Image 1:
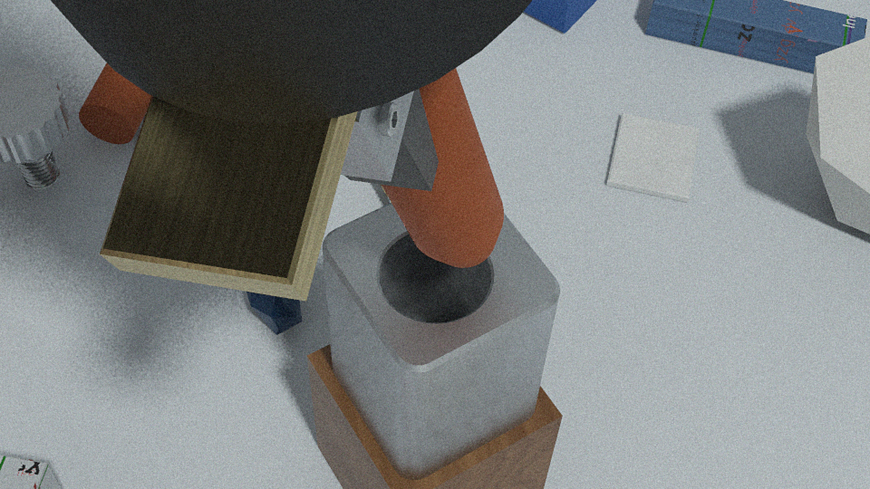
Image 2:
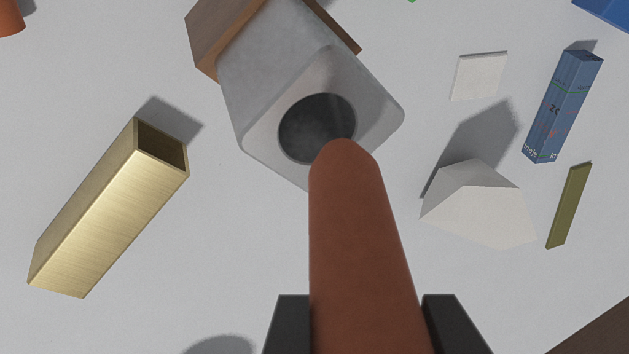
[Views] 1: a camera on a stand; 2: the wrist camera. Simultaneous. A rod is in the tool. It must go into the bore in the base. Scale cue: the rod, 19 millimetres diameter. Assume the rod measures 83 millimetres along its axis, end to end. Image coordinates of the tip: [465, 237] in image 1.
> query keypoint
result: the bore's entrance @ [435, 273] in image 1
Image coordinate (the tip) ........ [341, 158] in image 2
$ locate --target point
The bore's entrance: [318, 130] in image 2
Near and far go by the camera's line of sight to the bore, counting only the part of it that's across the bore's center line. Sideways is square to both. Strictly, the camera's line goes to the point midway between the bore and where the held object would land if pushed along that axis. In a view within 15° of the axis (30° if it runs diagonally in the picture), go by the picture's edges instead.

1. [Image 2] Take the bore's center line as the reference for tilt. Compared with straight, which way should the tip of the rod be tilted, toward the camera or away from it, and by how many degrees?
Toward the camera, 15°

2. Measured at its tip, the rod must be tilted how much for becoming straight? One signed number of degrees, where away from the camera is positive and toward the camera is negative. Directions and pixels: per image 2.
-15°

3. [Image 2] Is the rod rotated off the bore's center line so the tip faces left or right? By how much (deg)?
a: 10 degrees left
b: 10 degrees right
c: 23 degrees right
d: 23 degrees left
b

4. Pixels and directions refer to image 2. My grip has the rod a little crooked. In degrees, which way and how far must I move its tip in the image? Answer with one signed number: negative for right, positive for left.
10°

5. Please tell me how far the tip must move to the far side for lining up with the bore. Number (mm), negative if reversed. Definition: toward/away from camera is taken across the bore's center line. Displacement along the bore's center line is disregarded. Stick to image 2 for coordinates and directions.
-6.3

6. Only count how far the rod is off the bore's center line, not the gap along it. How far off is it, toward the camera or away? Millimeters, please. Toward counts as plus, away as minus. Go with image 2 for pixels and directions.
-6.3 mm

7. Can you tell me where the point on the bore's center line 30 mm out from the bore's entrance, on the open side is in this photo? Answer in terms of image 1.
[440, 184]

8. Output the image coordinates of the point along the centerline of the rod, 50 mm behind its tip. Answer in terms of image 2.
[359, 279]

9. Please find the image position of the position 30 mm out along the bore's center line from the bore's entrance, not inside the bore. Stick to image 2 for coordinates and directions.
[355, 196]

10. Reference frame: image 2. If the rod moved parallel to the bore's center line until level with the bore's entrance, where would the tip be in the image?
[332, 142]

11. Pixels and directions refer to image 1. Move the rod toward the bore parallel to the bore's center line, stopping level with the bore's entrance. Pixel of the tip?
[463, 261]

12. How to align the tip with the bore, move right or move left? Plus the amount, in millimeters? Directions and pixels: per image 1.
left, 5.6 mm
